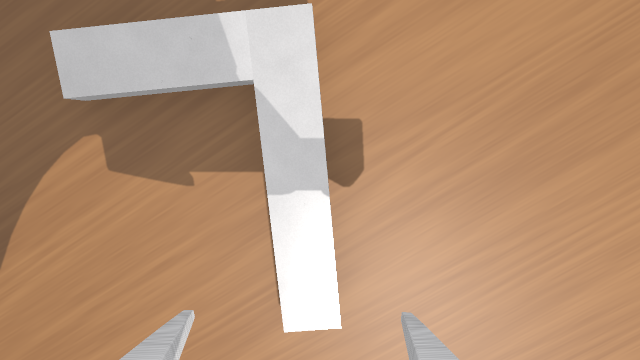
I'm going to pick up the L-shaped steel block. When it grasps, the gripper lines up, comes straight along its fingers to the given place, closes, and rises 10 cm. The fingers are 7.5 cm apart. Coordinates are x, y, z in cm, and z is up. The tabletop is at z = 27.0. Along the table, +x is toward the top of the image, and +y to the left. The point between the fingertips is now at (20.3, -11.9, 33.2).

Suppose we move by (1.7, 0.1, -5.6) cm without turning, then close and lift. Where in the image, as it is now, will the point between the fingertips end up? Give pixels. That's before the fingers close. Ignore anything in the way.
(304, 224)

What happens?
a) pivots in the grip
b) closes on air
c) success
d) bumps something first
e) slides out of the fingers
a
